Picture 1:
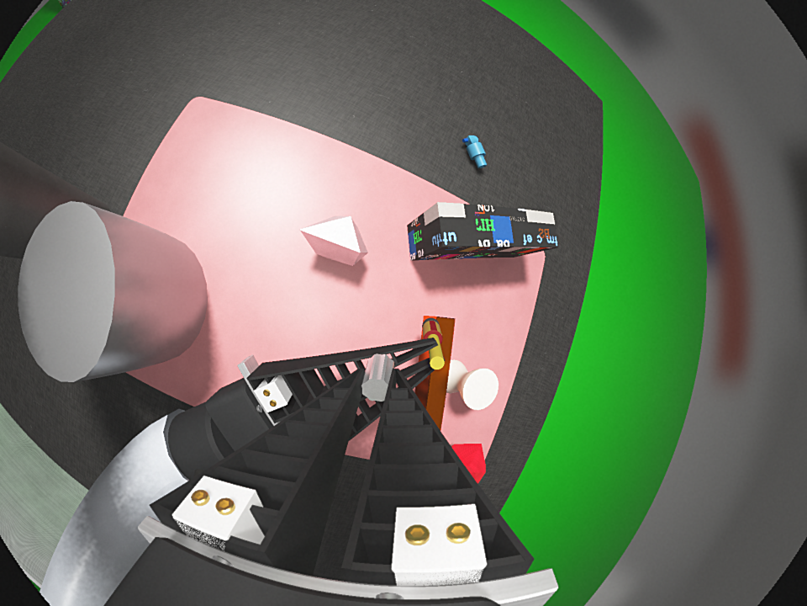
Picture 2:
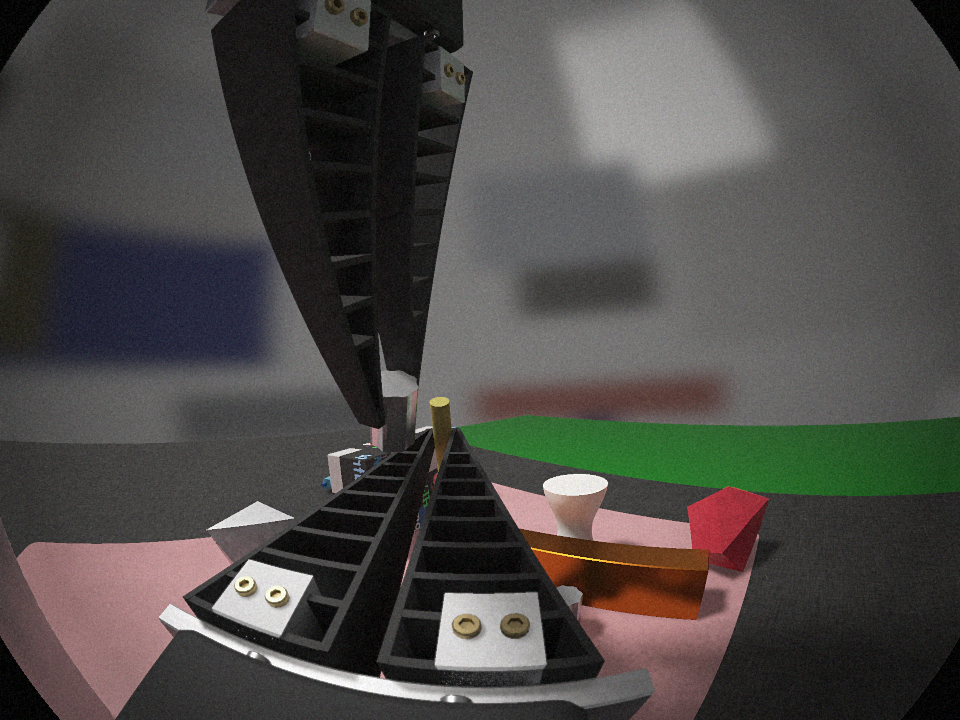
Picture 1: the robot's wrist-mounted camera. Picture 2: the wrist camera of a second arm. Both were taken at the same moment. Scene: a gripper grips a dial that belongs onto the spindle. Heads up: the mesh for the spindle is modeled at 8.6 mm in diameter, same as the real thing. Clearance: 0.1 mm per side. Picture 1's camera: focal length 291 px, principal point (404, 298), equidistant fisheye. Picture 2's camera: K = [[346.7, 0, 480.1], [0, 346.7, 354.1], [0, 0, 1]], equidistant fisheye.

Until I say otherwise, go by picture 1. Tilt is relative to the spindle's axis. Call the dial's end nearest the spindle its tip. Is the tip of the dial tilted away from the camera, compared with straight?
No
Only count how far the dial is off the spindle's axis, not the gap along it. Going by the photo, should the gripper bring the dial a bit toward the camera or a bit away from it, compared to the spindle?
A bit toward the camera, 2.0 mm.
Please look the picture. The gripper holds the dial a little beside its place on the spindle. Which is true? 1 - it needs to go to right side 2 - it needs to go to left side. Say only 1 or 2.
1
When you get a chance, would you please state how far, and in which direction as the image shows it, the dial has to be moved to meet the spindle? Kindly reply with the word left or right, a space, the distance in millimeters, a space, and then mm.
right 33.4 mm
